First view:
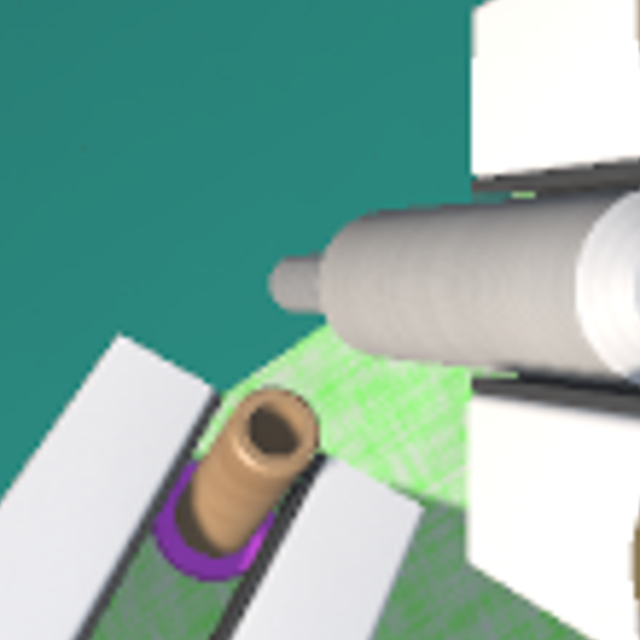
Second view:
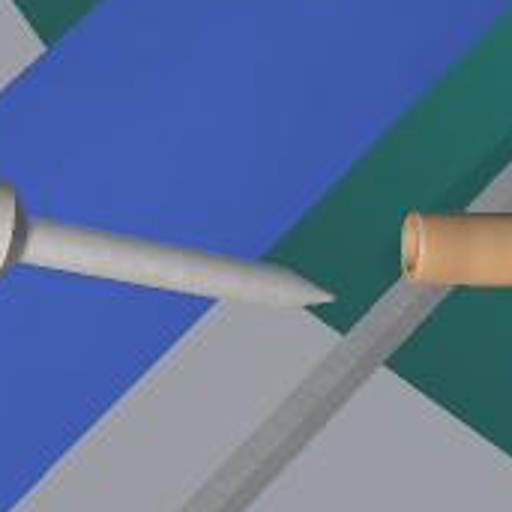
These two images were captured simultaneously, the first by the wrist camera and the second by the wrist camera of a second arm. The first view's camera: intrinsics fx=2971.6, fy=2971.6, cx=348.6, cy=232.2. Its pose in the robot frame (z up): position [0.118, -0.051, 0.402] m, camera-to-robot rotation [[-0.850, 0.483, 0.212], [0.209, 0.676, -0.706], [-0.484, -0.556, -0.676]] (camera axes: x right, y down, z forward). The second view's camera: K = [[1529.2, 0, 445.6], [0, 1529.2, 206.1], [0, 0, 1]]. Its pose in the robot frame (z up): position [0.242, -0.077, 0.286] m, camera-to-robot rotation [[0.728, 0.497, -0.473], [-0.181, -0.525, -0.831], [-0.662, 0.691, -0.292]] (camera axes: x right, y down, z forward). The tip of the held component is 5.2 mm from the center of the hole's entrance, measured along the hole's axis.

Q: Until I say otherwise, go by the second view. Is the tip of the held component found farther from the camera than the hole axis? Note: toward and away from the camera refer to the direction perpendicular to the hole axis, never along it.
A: Yes
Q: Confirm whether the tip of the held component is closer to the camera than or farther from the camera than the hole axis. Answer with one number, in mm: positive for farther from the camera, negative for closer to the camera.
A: 8.1
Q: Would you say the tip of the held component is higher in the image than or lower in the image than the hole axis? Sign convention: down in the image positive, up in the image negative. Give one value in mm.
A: 4.9
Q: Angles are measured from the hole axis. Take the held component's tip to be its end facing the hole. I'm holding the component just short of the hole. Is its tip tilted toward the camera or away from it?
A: Away from the camera.
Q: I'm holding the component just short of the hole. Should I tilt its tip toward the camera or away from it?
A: Toward the camera.
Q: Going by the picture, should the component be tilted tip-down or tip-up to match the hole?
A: tip-up
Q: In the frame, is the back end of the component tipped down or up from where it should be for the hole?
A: up
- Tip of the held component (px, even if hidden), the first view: (280, 283)
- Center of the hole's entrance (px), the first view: (276, 429)
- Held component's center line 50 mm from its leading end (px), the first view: (460, 285)
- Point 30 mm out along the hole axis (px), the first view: (374, 287)
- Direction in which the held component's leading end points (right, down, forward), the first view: [-0.22, 0.01, 0.97]
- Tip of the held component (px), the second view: (332, 298)
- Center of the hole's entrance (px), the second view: (409, 247)
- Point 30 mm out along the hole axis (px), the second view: (73, 240)
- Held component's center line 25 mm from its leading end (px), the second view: (89, 251)
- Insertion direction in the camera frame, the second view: [0.95, 0.03, 0.31]
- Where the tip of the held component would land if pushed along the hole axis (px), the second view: (384, 298)
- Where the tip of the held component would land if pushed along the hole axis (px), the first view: (266, 307)
